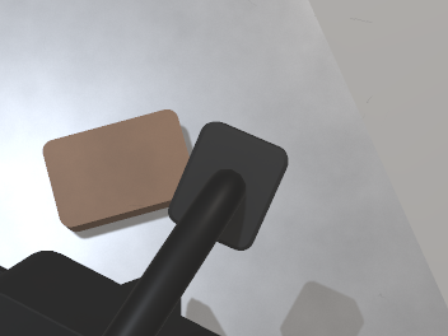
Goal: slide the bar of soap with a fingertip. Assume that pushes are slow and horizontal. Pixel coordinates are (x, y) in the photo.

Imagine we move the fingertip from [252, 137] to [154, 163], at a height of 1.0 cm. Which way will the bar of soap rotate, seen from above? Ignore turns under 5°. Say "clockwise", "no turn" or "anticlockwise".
no turn
